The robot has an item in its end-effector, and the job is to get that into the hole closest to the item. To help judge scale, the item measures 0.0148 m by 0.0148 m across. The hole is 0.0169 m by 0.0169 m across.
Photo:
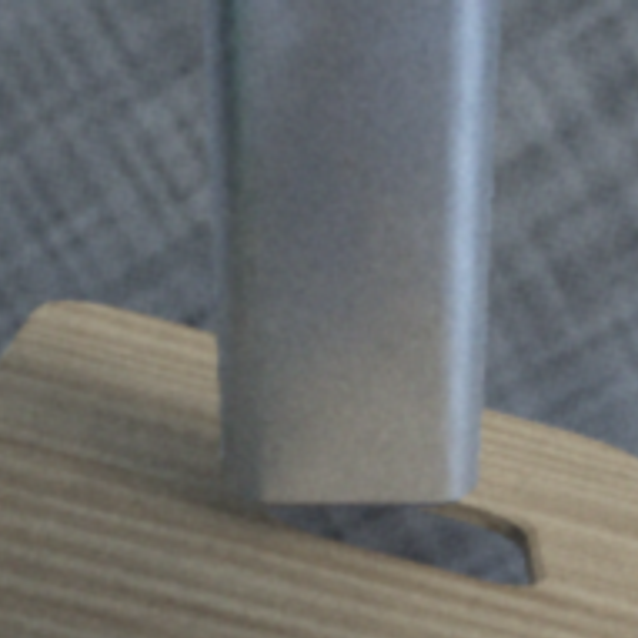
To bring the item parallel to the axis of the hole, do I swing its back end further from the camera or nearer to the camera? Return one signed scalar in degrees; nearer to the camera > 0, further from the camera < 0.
-18
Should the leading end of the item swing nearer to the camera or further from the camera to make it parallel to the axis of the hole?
nearer
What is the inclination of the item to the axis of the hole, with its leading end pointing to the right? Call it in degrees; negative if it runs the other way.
13
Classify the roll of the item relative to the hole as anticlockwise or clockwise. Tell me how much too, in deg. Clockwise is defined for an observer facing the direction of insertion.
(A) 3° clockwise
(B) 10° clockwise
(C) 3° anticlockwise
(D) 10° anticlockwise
C
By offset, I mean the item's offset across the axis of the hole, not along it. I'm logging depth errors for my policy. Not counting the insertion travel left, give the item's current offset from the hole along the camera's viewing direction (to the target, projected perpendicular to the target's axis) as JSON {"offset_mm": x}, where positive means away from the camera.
{"offset_mm": -4.2}
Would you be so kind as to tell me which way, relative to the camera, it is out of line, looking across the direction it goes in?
Toward the camera
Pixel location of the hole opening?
(404, 516)
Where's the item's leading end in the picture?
(350, 448)
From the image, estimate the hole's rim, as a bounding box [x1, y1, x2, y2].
[264, 445, 542, 594]
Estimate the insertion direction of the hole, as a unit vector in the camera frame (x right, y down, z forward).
[-0.27, 0.87, 0.42]
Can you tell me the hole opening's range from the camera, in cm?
14.1 cm
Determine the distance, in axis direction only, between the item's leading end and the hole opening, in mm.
4.2
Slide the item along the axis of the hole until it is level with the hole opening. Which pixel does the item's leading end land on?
(332, 515)
